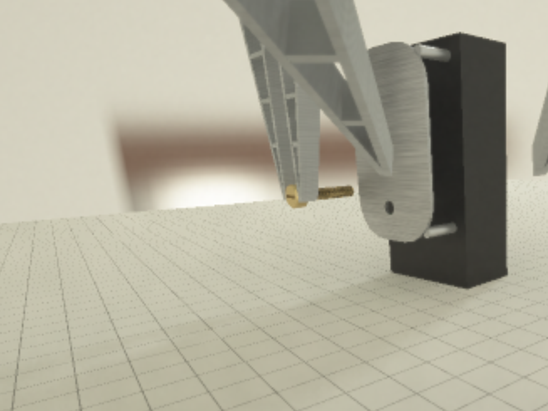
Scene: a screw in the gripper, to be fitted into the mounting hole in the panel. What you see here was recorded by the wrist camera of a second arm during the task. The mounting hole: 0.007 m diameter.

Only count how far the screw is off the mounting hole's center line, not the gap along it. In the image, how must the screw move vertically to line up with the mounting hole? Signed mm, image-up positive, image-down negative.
-10.4 mm
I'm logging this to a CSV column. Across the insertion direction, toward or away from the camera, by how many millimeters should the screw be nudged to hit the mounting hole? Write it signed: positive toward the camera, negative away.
28.9
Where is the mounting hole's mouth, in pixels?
(389, 207)
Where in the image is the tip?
(351, 190)
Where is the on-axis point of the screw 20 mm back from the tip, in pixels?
(317, 194)
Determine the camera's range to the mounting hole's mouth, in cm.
23.6 cm
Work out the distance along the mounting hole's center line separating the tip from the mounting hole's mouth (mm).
0.8
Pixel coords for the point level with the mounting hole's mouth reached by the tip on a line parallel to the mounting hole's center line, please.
(352, 190)
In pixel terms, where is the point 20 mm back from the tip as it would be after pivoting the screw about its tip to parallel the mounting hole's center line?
(317, 194)
